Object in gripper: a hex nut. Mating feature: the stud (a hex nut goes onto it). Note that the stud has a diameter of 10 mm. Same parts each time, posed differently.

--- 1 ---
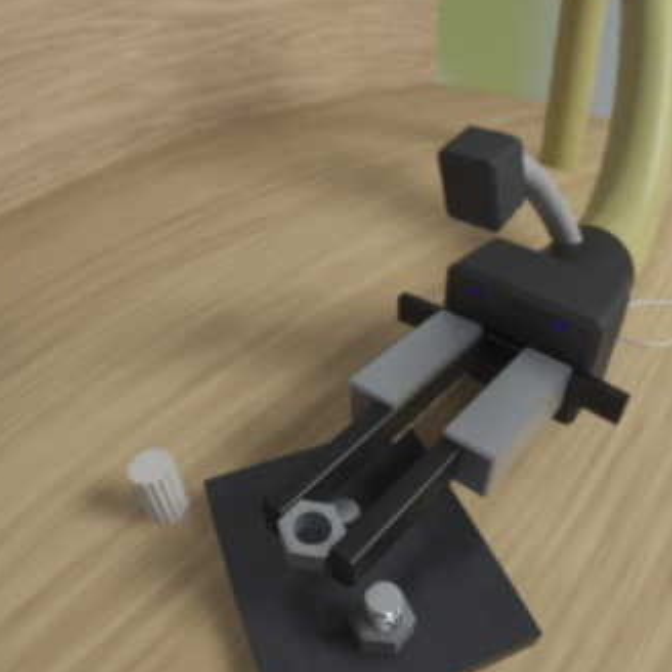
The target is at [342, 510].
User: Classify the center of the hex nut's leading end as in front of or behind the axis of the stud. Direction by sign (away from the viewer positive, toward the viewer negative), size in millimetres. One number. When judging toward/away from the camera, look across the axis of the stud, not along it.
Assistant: -12.5

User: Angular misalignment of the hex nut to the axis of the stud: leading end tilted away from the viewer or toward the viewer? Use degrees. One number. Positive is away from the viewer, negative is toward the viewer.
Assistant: +5.6

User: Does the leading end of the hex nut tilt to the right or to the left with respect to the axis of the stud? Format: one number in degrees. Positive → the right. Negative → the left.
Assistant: -5.5

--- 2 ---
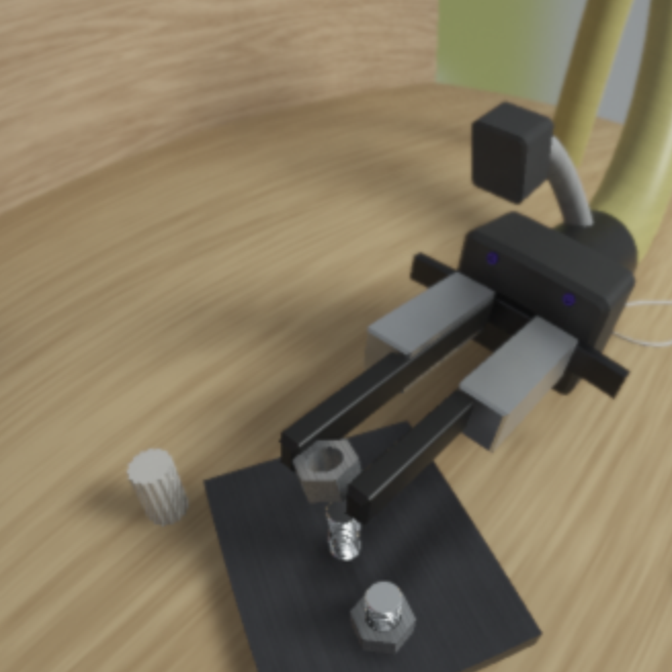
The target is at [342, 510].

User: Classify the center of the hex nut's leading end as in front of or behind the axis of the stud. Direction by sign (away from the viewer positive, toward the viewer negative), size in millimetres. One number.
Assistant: +1.4

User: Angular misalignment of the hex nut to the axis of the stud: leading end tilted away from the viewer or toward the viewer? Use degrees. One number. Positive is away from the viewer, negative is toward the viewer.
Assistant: -7.7

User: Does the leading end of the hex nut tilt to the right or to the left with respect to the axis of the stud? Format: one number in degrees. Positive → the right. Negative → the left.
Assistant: +8.8

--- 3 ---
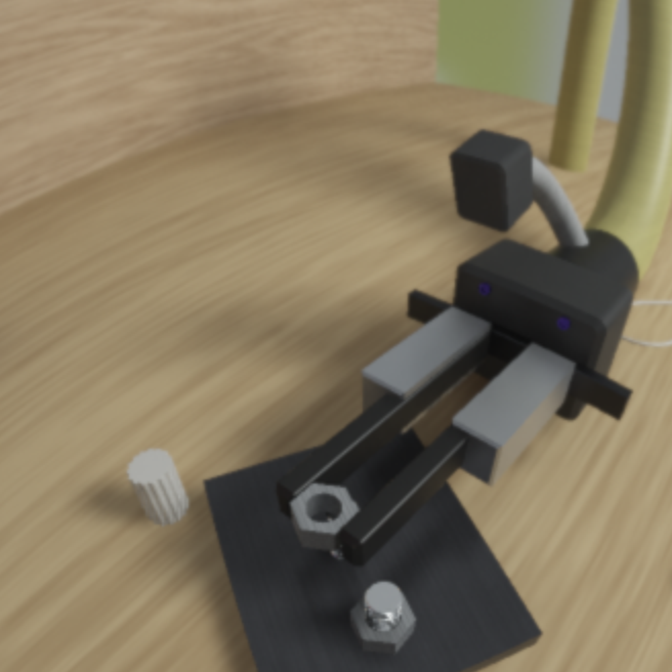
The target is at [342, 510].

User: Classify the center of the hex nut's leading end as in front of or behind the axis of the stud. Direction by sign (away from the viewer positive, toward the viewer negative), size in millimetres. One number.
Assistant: -6.6

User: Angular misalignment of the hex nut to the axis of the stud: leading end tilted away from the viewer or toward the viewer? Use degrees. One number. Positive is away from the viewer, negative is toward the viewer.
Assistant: -1.0

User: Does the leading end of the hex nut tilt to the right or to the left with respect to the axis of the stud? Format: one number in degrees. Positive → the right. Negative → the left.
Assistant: -2.4

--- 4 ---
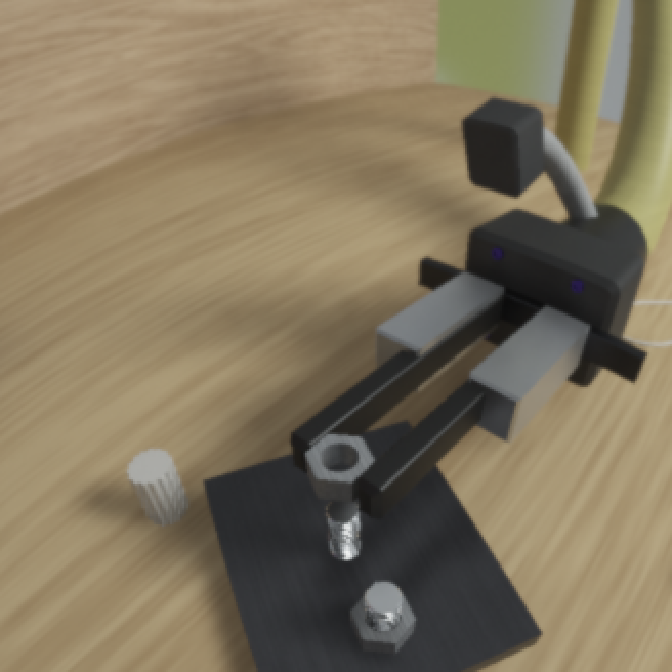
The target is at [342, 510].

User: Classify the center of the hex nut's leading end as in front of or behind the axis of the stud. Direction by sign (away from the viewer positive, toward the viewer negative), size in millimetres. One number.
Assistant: 0.0

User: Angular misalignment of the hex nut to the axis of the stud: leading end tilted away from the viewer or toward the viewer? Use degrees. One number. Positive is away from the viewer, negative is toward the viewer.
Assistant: 0.0

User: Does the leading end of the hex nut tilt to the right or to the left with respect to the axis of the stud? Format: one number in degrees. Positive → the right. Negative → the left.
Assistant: 0.0

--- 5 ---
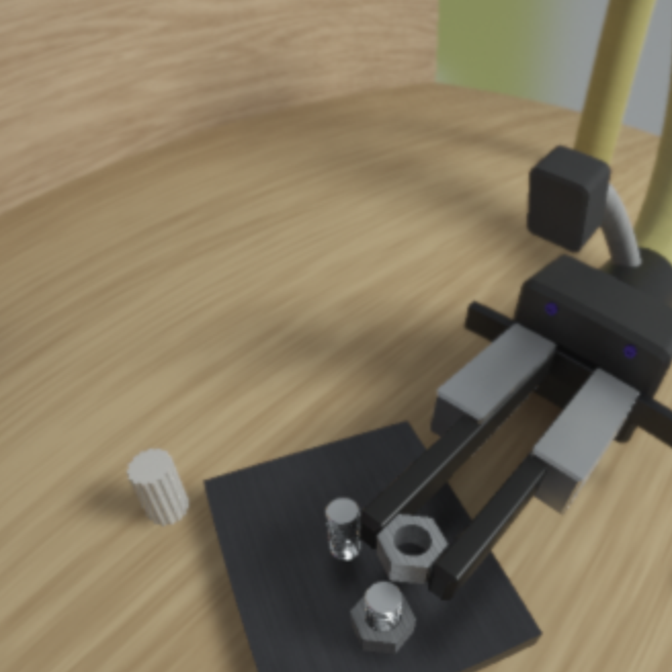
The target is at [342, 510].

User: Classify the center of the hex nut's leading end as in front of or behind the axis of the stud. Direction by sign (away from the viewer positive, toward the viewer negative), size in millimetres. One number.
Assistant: -16.3

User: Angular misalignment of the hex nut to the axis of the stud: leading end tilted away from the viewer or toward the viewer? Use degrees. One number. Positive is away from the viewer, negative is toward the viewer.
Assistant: -2.1

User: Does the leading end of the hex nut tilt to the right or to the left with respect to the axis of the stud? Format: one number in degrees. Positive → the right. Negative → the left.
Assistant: -1.0

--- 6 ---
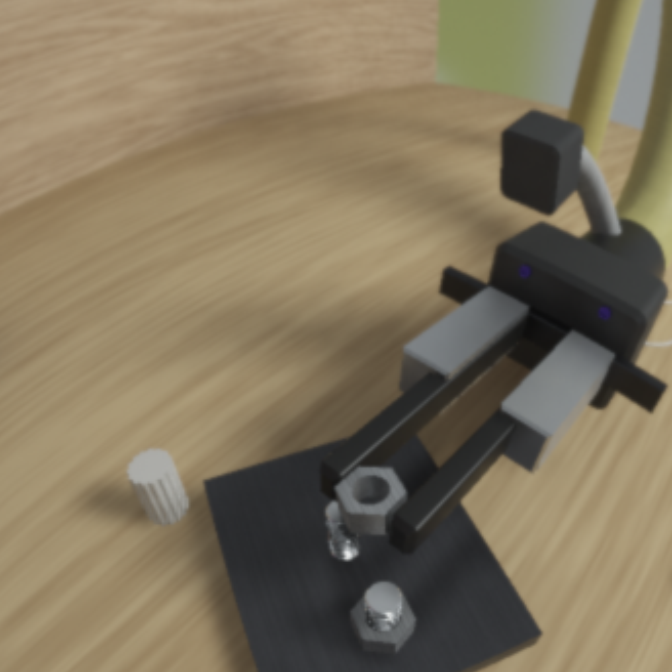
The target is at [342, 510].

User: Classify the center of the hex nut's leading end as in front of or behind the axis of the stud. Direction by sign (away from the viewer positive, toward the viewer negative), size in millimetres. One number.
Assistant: -8.4

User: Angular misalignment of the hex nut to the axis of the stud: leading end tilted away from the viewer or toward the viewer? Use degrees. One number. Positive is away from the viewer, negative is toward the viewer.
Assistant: -3.2

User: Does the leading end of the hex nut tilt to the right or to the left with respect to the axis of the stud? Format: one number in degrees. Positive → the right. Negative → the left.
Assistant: +3.4

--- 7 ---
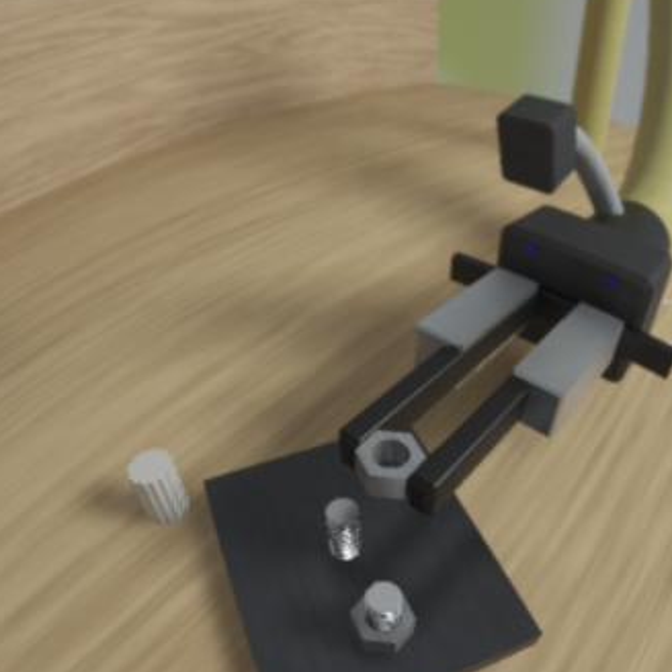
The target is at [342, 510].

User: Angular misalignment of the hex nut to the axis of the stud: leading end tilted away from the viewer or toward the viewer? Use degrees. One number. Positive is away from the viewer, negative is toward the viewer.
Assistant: 0.0

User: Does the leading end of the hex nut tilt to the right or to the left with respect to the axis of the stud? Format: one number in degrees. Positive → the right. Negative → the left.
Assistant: 0.0

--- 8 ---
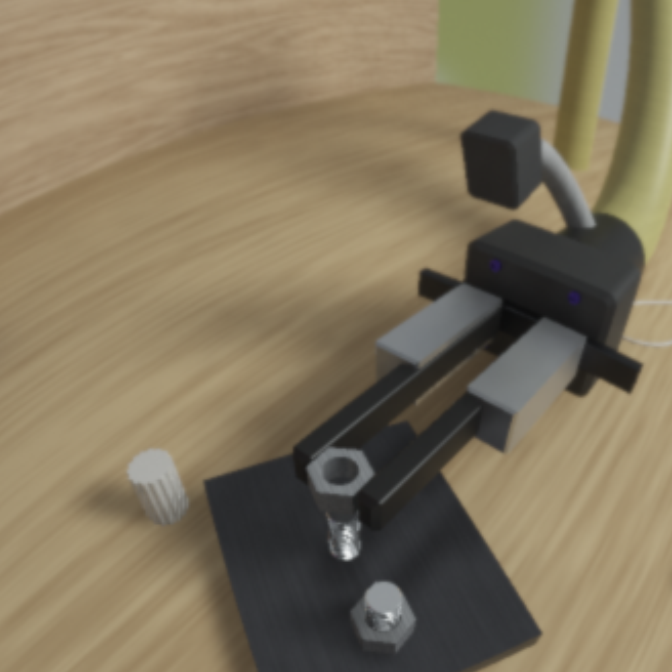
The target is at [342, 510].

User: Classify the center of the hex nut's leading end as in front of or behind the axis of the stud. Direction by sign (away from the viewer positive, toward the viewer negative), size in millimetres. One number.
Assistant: -0.1

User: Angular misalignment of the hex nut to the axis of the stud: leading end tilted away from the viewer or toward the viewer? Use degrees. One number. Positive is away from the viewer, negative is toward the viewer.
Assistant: -0.1

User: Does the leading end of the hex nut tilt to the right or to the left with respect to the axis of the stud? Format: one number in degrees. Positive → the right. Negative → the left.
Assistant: +0.1
